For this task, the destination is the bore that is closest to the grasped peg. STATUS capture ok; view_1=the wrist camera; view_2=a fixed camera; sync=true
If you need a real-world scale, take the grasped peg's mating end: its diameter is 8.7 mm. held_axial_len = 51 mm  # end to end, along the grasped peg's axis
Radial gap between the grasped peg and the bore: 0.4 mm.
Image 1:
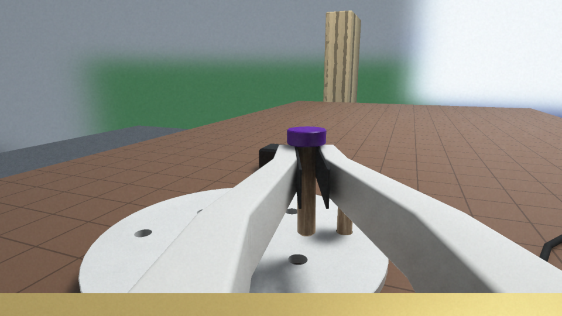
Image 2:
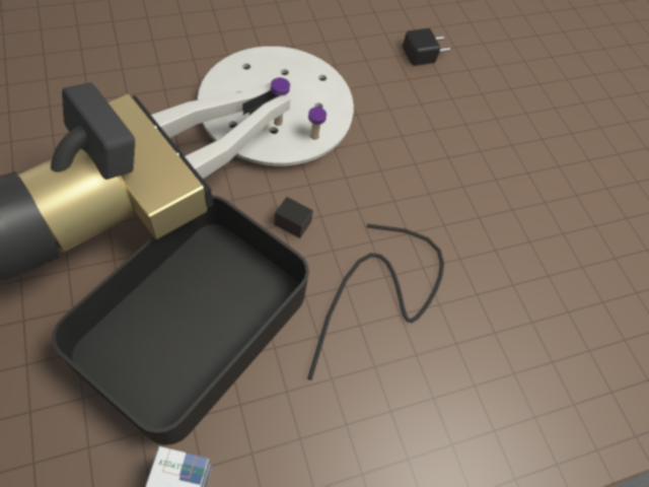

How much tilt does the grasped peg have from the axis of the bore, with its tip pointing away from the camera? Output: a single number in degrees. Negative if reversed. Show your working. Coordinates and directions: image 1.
If it were straight, the grasped peg would be seen about 63° from end-on
It's seen about 64° from end-on
Its tail end leans 64 - 63 = 1° further from the camera, so its tip points nearer to the camera
Answer: -1
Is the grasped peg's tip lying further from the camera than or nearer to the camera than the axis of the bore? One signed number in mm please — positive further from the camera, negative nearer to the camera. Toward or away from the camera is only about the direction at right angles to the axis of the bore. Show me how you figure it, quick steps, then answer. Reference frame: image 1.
Image 1: tip at (306, 233), bore at (297, 259)
Image 2: tip at (277, 123), bore at (273, 130)
Let g be the gap along the axis, d the offset away from image 1's camera, and s the offset to the right in image 1
s ≈ 3.9 mm
In image 1 it looks 12.1 mm out along the axis: 0.85 g + 0.52 d - 0.01 s = 12.1
In image 2 it looks 3.7 mm across the axis (right is positive): 0.83 d + 0.56 s = 3.7
Solving: g = 13.2 mm, d = 1.8 mm
Answer: 1.8
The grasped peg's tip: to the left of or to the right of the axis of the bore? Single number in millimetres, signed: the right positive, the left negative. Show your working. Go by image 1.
Tip at (306, 233), bore at (297, 259)
Gap along the axis ≈ 13.1 mm
Pushed straight in, it lands at (305, 257)
Its miss has a component of 8.0 px to the right
Scale that way ≈ 2.04 px/mm
Offset = 8.0 / 2.04 = 3.9 mm
Answer: 3.9
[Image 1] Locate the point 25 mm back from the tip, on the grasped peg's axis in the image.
(306, 183)
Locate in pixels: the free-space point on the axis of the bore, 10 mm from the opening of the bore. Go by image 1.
(298, 240)
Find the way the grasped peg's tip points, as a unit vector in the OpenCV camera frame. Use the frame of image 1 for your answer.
[0.02, 0.98, 0.22]
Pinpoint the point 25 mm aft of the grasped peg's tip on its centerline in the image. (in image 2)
(279, 104)
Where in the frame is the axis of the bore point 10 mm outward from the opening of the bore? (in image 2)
(274, 123)
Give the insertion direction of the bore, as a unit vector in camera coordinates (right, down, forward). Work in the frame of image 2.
[-0.10, 0.49, 0.86]
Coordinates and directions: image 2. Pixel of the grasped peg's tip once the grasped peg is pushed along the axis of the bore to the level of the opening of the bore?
(277, 132)
